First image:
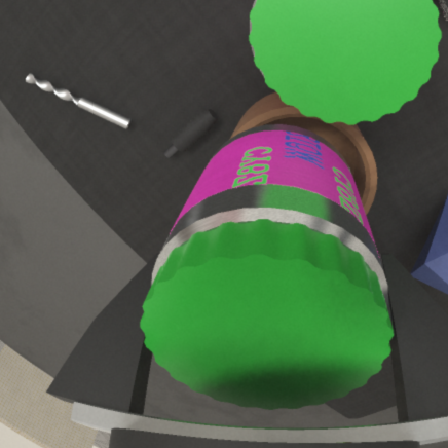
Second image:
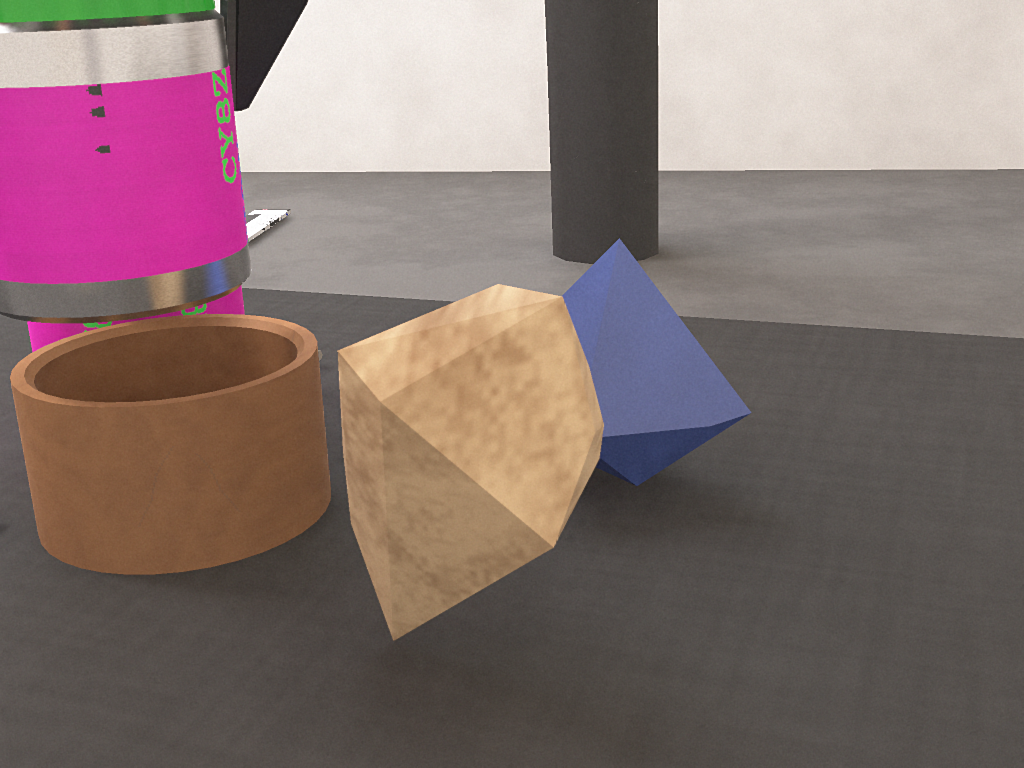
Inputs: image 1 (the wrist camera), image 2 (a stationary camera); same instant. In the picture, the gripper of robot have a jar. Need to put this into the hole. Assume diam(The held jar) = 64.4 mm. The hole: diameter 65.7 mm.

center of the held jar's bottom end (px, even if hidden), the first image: [278, 197]
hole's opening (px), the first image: [297, 185]
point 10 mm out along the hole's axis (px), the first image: [297, 195]
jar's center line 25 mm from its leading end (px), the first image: [275, 230]
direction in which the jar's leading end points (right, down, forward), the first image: [0.00, -0.52, 0.85]
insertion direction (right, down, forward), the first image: [0.00, -0.52, 0.85]
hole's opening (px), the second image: [167, 355]
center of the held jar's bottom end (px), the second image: [121, 289]
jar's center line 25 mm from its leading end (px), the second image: [107, 189]
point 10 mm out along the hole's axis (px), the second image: [162, 317]
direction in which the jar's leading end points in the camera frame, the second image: [0.04, 0.94, 0.33]
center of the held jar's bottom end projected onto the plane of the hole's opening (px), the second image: [131, 358]
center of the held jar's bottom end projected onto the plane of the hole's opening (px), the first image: [279, 178]
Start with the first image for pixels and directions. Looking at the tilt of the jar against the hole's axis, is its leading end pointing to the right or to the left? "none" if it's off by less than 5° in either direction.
none
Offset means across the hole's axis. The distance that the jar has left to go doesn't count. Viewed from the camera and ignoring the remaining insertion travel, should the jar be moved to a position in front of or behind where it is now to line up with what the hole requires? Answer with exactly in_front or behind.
behind
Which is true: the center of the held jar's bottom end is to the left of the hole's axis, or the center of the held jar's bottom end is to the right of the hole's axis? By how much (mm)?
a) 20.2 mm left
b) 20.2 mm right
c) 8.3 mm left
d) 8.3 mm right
c
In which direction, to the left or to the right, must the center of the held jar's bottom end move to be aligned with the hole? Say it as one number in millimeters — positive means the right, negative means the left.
8.3
